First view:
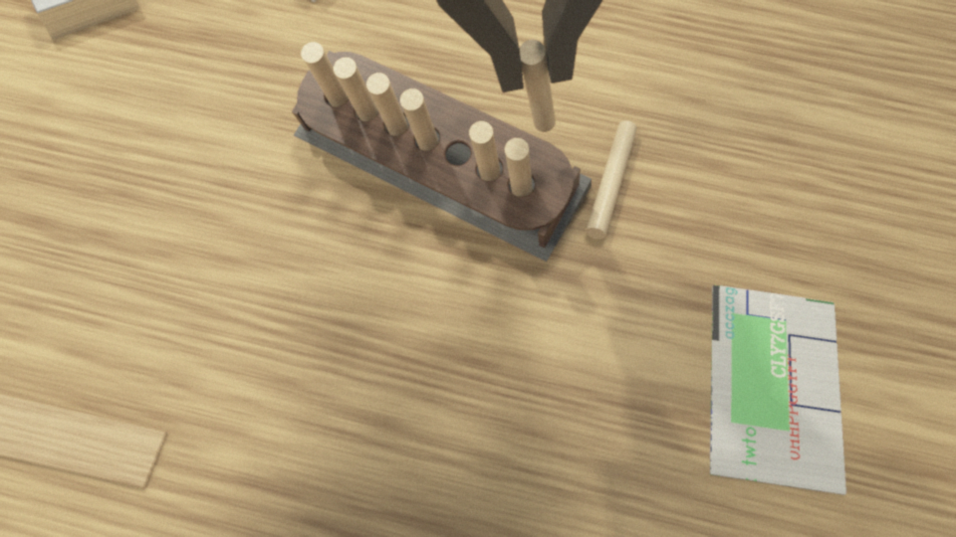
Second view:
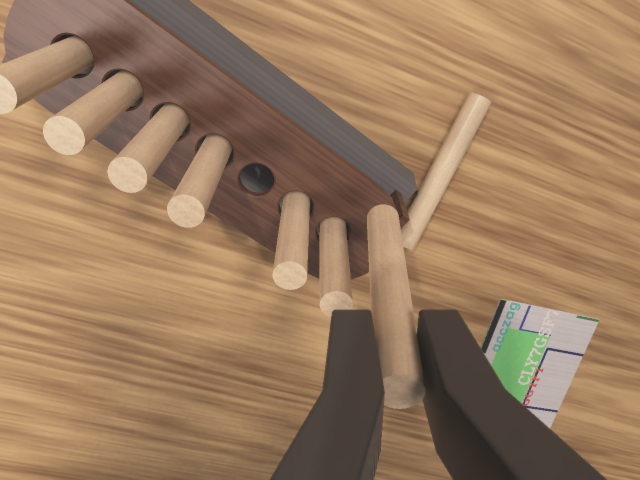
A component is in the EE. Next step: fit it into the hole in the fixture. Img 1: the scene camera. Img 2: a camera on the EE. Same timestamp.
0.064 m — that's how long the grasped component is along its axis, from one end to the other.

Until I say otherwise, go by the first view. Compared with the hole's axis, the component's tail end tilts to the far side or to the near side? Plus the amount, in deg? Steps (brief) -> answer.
Tip at [544, 121]
50 mm back along its center line: [535, 69]
If it were straight, that would be at [542, 64]
The difference has a component of 3.3 px to the near side
At about 2.57 px/mm, that's 3.3 / 2.57 = 1.3 mm
Its tail end leans asin(1.3 / 50) = 1° that way, so its tip points to the far side
=> near side, 1°
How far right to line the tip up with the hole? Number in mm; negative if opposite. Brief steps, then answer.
Tip at [544, 121], hole at [457, 153]
Gap along the axis ≈ 21.5 mm
Pushed straight in, it lands at [545, 141]
Its miss has a component of 88.4 px right
Scale that way ≈ 2.29 px/mm
Offset = 88.4 / 2.29 = 38.6 mm
=> -38.6
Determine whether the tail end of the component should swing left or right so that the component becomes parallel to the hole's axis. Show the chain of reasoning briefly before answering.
Tip at [544, 121]
50 mm back along its center line: [535, 69]
If it were straight, that would be at [542, 64]
The difference has a component of 7.8 px left
At about 2.83 px/mm, that's 7.8 / 2.83 = 2.8 mm
Its tail end leans asin(2.8 / 50) = 3° that way, so its tip points right
=> right
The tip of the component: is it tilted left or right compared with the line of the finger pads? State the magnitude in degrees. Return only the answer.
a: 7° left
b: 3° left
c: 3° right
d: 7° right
c
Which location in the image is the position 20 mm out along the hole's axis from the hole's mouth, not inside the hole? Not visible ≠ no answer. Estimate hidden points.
[452, 135]
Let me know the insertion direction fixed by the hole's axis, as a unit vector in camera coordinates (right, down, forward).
[0.09, 0.24, 0.97]
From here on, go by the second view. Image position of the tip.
[382, 218]
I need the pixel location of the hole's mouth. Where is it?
[256, 180]
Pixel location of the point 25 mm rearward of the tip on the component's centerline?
[387, 268]
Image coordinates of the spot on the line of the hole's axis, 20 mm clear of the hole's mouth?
[249, 209]
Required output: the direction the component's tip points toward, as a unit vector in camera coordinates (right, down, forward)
[0.06, -0.53, 0.84]
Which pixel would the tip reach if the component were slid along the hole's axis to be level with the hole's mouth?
[375, 186]
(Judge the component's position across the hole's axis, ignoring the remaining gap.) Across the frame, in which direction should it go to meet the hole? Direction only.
left
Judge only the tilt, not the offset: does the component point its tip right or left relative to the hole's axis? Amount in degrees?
right, 3°
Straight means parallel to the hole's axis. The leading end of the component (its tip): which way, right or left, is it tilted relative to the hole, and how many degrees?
Right, 3°
